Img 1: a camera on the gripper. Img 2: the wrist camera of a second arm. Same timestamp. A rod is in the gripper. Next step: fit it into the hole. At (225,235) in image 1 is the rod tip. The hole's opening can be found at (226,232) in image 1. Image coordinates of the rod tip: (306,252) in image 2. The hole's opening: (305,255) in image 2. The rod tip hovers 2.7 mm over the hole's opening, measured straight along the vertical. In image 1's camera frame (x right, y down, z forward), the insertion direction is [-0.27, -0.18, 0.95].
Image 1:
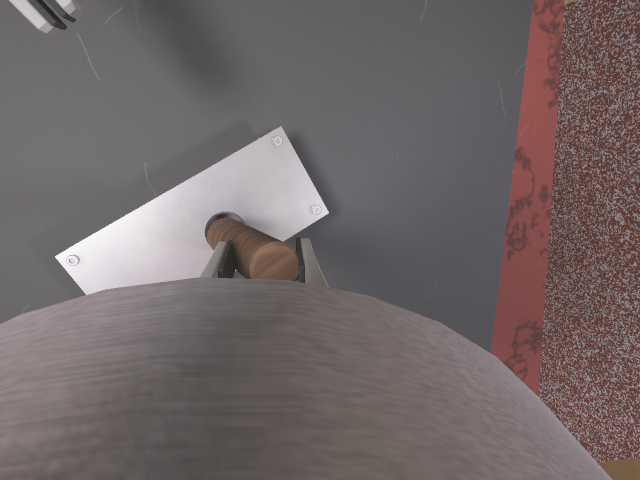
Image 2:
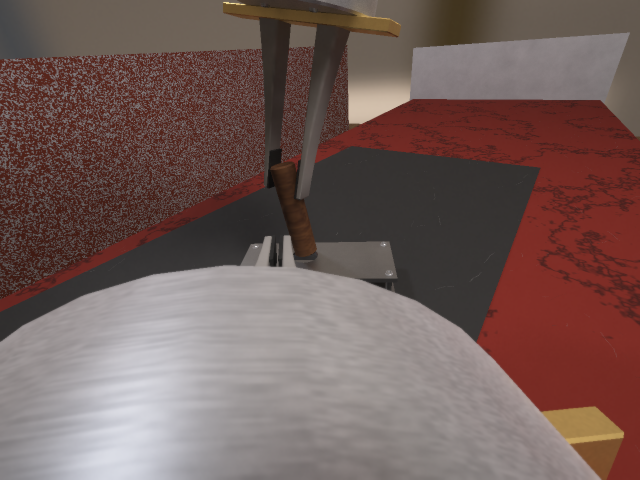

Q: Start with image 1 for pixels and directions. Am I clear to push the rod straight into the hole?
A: Not yet. Swing the rod's tail end 11 deg left, pivoting on its tip. Move the rod 1 mm right and 1 mm toward the top of the picture. Then push it straight in.
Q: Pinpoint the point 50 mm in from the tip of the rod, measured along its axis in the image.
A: (255,254)
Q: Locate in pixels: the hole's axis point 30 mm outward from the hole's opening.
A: (229,243)
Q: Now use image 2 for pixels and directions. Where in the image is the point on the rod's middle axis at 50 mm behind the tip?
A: (290,196)
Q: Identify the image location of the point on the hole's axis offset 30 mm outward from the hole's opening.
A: (301,224)
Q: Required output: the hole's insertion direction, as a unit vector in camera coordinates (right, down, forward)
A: [0.06, 0.86, 0.50]
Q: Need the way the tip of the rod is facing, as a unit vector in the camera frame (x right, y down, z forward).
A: [0.22, 0.89, 0.40]
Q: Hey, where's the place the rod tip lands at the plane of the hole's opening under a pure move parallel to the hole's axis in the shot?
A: (306,254)
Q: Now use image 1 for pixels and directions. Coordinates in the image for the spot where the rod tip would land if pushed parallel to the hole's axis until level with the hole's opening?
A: (225,234)
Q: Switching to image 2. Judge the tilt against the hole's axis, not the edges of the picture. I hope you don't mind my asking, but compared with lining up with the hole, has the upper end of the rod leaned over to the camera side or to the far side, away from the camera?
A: Far side
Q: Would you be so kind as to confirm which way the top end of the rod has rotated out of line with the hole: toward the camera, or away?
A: Away
